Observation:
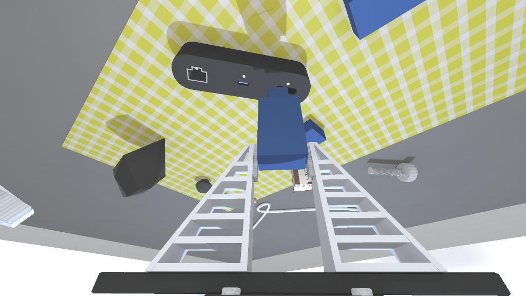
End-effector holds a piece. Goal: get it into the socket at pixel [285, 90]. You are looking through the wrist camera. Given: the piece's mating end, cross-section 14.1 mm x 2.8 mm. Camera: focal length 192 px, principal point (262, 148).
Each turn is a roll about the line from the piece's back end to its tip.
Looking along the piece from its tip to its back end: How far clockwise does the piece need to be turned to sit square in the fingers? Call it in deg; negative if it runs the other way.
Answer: -1
